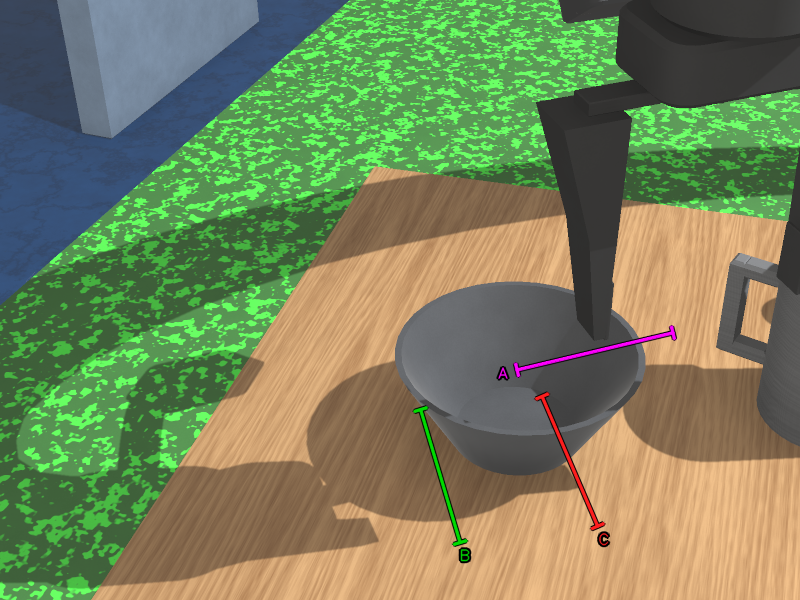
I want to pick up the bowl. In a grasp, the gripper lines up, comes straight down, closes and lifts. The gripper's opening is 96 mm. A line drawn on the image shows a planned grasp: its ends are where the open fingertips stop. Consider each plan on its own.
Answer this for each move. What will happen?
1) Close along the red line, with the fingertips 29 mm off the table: It swings in the fingers, since they grip too far from its center of mass.
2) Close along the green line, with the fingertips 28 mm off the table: A finger hits the bowl on the way in.
